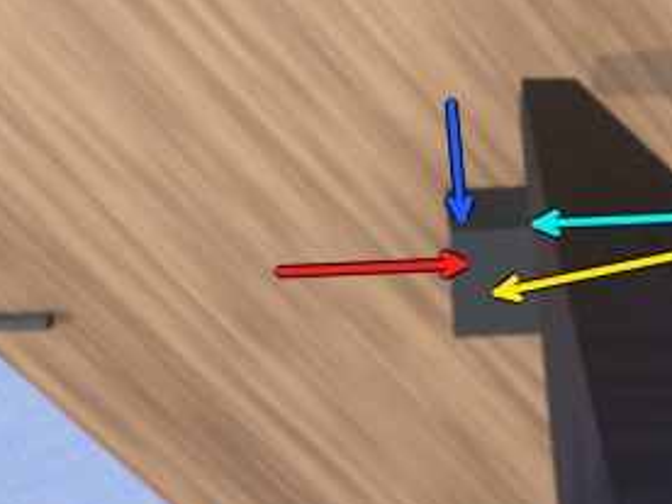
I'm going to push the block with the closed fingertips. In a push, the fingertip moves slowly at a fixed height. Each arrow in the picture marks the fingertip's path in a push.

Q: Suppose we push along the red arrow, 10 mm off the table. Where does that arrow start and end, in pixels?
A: From (279, 271) to (463, 263)

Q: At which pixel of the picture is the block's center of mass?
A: (501, 258)

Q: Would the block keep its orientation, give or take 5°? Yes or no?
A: Yes
